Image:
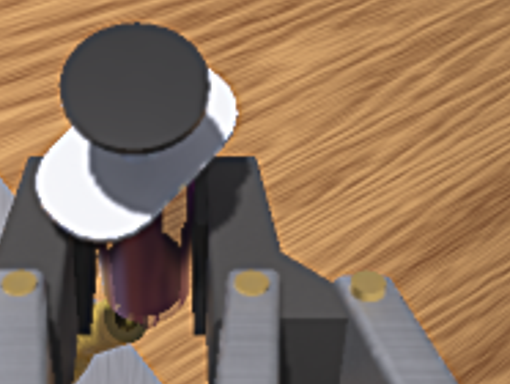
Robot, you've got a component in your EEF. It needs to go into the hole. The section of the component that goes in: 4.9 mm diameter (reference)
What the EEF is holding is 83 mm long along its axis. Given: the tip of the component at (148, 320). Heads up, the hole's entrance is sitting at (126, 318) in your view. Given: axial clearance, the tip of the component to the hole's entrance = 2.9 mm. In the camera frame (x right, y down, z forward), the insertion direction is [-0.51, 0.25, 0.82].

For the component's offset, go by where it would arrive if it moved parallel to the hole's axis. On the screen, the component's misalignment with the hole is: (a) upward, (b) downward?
(b) downward
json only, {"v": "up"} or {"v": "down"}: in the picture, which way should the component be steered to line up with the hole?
{"v": "up"}
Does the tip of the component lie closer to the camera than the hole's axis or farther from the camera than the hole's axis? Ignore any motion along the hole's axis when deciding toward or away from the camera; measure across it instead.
Farther
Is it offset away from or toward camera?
Away
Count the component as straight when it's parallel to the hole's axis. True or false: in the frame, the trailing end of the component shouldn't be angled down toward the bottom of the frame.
False
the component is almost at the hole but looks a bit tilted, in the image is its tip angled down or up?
its tip is angled down.
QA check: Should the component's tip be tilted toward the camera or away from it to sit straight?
The tip should be tilted 25° toward the camera.
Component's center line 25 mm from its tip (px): (145, 269)
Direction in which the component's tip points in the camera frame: [0.00, 0.45, 0.89]
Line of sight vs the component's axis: 21 degrees
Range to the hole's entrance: 21.0 cm
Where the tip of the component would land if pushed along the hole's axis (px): (141, 322)
